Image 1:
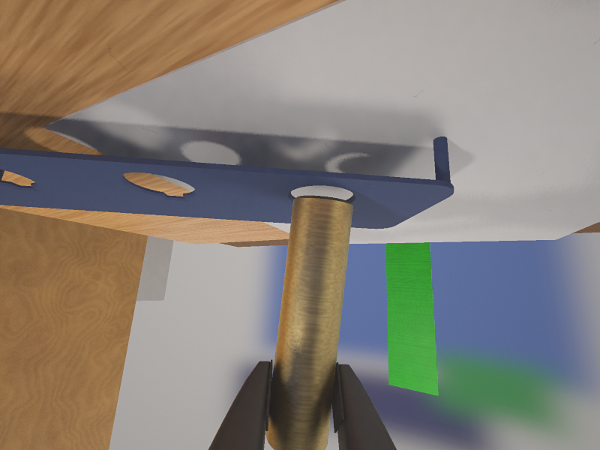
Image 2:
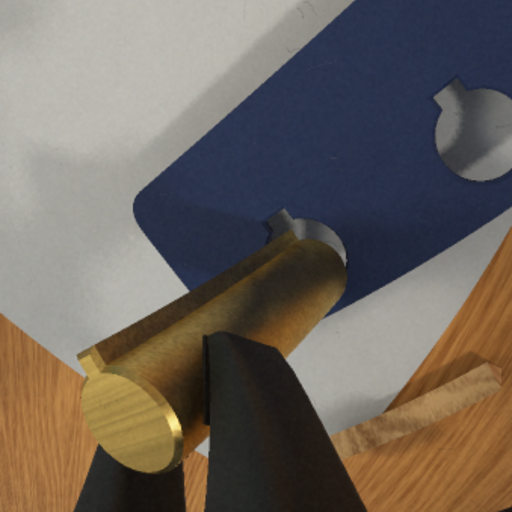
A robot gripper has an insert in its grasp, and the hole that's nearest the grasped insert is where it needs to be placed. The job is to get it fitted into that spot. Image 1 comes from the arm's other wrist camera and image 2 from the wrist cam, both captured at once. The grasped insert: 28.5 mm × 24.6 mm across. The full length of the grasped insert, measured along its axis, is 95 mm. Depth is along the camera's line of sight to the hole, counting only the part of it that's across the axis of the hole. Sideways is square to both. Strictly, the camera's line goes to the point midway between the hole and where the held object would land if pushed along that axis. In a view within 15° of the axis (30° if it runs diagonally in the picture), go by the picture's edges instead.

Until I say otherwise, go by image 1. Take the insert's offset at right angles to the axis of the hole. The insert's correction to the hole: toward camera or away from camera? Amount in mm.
Away from camera, 5.2 mm.
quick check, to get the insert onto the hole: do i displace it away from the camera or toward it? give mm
away from the camera, 5.2 mm
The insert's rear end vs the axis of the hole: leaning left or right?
left
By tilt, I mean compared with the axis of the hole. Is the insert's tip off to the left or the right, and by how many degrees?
The right, 4.5°
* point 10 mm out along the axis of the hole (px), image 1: (320, 220)
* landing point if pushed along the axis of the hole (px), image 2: (314, 269)
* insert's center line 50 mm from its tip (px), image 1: (309, 323)
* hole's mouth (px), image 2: (305, 257)
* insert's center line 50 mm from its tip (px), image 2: (240, 336)
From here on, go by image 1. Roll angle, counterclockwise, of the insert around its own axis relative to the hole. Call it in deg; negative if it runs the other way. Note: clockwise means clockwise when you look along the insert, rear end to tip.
0.0
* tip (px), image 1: (323, 200)
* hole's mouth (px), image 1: (321, 198)
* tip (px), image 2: (312, 273)
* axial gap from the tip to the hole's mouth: 2.9 mm
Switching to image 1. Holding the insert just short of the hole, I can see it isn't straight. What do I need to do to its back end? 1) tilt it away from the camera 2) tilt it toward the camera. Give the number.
2
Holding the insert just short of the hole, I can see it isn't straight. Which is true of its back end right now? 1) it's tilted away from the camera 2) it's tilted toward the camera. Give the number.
1
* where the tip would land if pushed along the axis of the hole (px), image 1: (323, 194)
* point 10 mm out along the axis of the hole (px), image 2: (296, 271)
